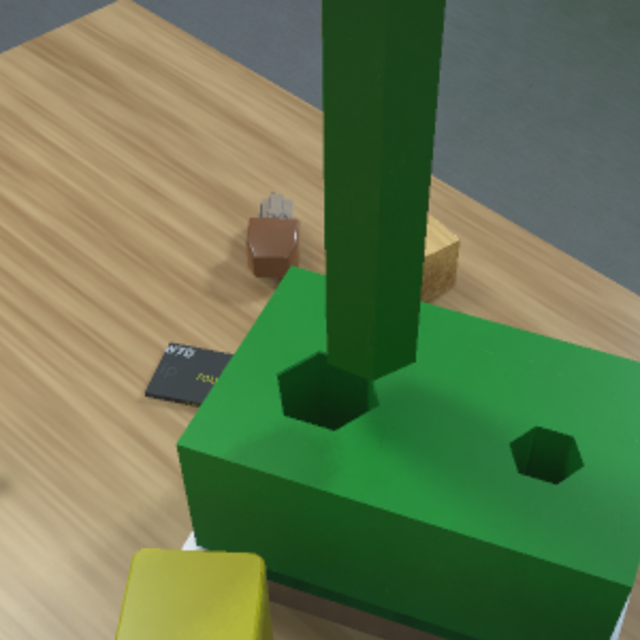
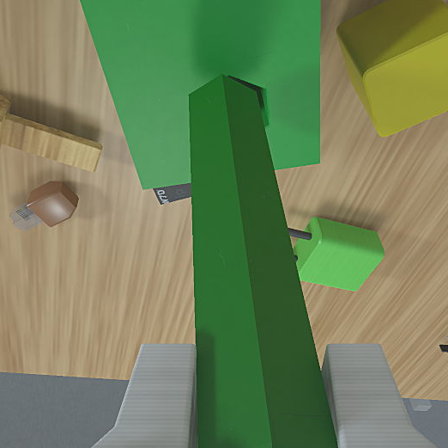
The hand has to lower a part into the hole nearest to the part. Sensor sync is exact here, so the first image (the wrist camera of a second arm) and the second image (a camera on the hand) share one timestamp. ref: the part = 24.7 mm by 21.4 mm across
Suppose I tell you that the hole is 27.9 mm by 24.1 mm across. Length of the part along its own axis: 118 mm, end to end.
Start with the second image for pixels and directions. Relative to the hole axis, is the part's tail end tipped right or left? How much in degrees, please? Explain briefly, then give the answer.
Tip at (222, 109)
50 mm back along its center line: (235, 207)
If it were straight, that would be at (235, 207)
The difference has a component of 0.0 px left
At about 3.93 px/mm, that's 0.0 / 3.93 = 0.0 mm
Its tail end leans asin(0.0 / 50) = 0° that way
Answer: 0°
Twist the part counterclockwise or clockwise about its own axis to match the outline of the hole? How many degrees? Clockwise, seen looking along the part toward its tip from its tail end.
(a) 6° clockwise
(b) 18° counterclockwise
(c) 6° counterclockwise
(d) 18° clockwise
c
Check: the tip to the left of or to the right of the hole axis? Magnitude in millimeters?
3.8 mm left
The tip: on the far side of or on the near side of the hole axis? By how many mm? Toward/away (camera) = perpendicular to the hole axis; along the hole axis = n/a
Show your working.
The second image: tip at (222, 109), hole at (234, 113)
The first image: tip at (370, 348), hole at (327, 389)
Let g be the gap along the axis, d the offset away from the second image's camera, and s the offset to the right in the second image
s ≈ -3.8 mm
In the second image it looks -1.8 mm out along the axis: 0.49 g + 0.87 d + 0.02 s = -1.8
In the first image it looks 9.9 mm out along the axis: 0.7 g + 0.28 d - 0.66 s = 9.9
Solving: g = 14.7 mm, d = -10.2 mm
Answer: 10.2 mm to the near side
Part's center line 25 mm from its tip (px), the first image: (372, 265)
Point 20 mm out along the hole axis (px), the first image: (326, 330)
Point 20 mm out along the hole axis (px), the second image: (239, 143)
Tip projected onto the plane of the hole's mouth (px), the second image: (220, 88)
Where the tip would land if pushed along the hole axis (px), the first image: (368, 390)
